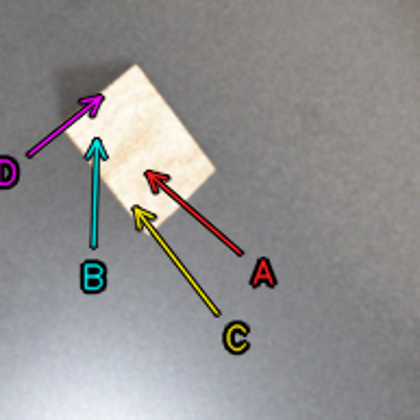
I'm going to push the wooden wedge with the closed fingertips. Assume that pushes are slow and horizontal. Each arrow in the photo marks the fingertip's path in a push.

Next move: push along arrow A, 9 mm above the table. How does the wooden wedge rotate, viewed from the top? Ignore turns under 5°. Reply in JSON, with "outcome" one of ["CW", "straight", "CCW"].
{"outcome": "straight"}
